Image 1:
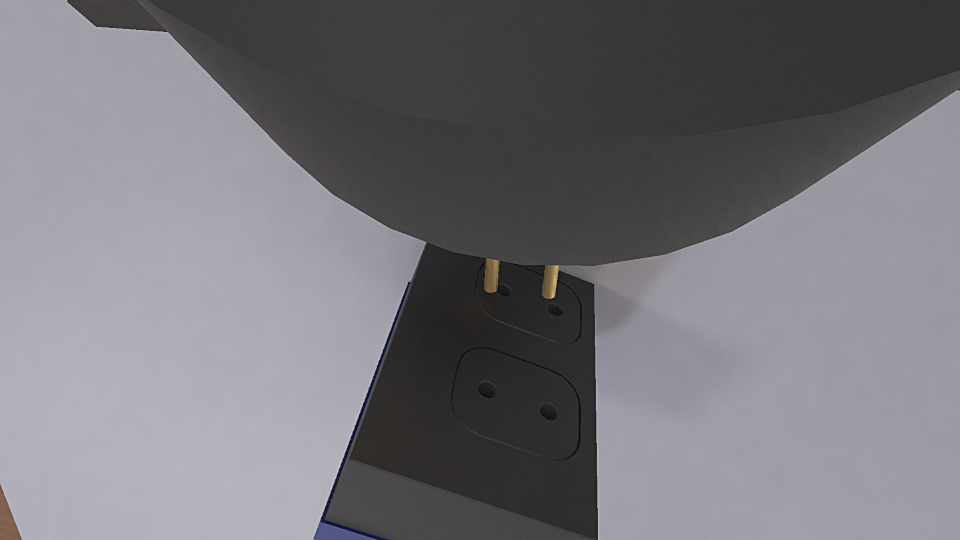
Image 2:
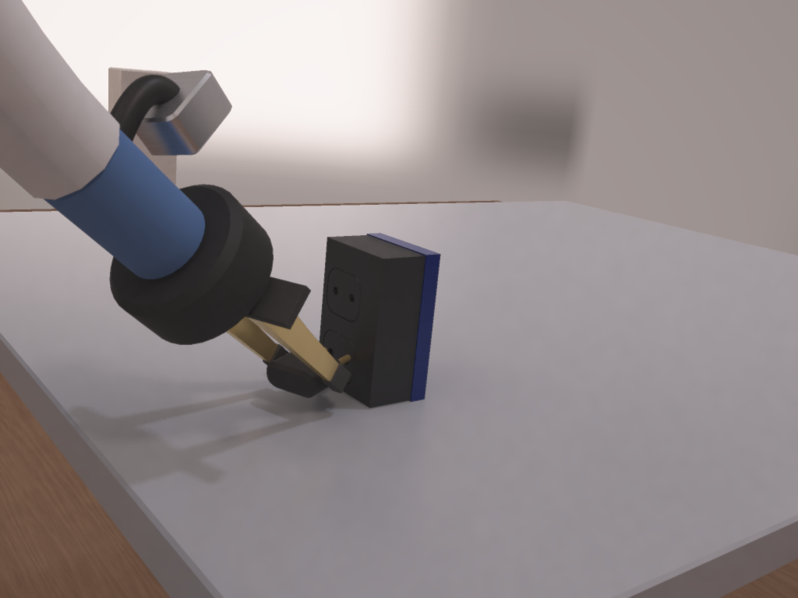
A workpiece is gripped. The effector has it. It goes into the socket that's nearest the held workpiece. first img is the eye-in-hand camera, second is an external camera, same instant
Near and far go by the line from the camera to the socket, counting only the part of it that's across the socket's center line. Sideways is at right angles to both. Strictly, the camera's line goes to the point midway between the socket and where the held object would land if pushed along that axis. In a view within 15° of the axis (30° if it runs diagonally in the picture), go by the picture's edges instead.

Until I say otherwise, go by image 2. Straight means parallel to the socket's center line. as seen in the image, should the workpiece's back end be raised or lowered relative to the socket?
it should be raised.
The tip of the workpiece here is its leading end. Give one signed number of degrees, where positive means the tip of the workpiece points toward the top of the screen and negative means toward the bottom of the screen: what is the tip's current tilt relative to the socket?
15
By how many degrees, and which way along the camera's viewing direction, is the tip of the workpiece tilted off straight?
14° away from the camera
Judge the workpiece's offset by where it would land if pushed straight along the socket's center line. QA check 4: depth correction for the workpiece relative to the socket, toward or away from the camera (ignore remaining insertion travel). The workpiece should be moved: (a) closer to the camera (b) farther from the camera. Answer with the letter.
b
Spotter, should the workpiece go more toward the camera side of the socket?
No
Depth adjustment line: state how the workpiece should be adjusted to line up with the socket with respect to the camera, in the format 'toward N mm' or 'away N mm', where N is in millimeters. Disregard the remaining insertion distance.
away 6.8 mm
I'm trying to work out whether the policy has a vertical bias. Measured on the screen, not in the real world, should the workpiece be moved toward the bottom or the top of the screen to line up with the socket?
Bottom
